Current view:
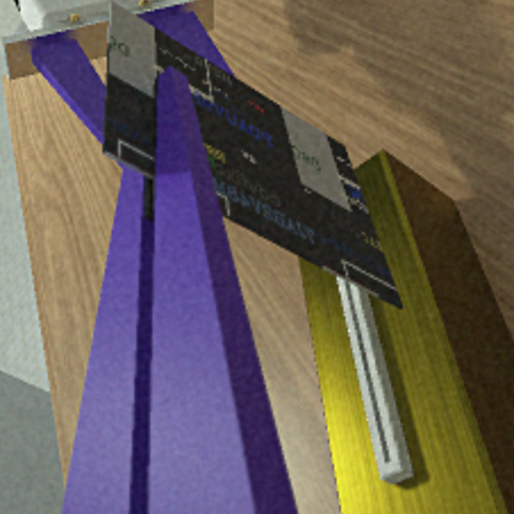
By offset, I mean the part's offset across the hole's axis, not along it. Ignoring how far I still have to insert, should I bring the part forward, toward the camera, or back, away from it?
I should bring it forward.
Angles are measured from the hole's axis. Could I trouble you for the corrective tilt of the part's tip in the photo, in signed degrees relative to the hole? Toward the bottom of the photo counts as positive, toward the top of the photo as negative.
+3°
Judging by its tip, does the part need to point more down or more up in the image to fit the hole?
down
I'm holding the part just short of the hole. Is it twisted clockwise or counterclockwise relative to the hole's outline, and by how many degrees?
Counterclockwise, 2 degrees.
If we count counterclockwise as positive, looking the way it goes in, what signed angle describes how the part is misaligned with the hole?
2°
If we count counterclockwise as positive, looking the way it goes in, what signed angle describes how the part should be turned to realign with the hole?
-2°
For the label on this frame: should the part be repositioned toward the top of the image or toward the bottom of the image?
Bottom
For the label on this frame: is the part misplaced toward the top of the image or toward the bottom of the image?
Top
